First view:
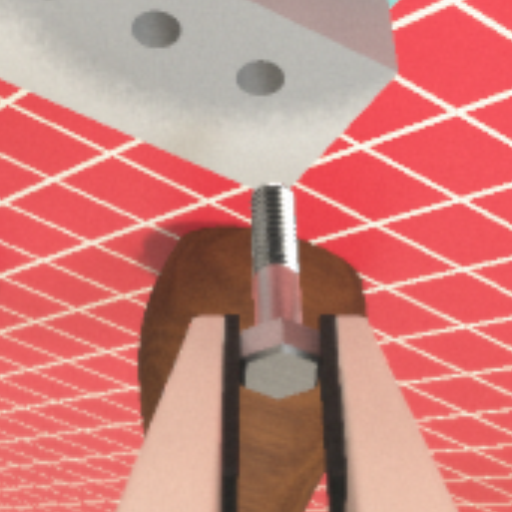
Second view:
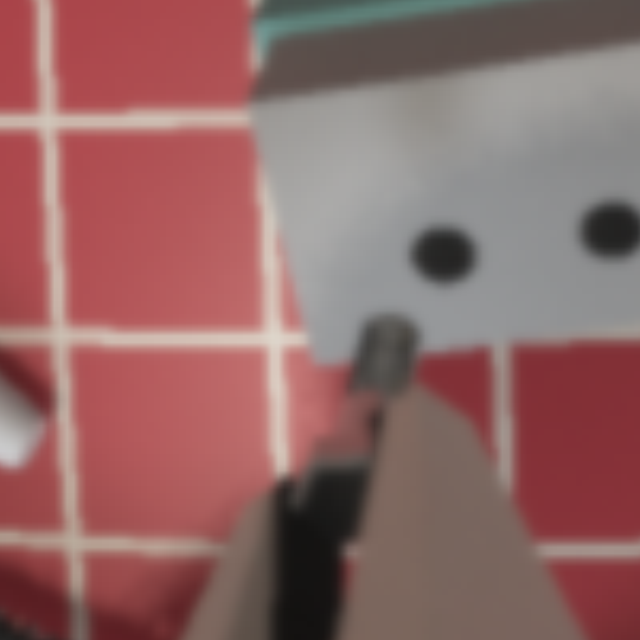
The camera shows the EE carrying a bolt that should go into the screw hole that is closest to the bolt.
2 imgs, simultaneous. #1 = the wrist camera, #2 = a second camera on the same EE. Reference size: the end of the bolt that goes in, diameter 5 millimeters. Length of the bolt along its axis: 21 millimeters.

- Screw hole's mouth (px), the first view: (260, 78)
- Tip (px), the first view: (272, 196)
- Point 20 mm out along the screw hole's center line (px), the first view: (261, 212)
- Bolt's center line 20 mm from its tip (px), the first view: (280, 361)
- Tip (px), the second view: (391, 337)
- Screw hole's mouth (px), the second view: (443, 255)
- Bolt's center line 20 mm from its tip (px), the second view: (354, 492)
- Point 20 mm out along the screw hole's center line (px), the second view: (425, 387)
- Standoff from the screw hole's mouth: 15 mm
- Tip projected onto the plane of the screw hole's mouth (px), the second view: (408, 240)
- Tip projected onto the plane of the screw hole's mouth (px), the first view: (270, 97)
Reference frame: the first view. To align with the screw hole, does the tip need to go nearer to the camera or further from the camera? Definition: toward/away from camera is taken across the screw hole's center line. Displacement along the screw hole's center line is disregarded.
Nearer
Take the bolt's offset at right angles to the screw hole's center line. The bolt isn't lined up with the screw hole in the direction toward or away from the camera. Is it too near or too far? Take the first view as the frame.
Too far
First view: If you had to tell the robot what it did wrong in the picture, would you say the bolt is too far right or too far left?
I'd say it's too far right.
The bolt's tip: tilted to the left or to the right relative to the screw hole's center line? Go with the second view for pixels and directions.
Right
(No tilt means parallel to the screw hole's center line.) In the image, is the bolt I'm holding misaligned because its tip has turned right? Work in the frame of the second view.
Yes
